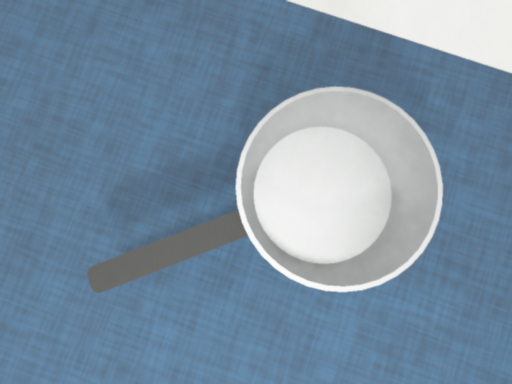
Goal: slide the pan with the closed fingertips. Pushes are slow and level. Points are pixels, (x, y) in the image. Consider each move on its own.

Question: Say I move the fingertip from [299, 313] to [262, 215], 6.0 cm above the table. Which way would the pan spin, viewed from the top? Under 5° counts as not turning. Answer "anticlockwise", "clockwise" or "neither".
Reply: clockwise

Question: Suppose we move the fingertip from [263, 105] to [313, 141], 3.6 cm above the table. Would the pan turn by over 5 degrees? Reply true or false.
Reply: true

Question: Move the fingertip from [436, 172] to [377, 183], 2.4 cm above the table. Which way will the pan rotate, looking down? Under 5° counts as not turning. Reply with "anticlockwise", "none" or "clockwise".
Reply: none

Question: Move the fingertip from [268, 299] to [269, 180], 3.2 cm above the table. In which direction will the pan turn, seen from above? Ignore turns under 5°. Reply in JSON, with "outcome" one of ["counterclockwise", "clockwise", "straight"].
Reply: {"outcome": "clockwise"}
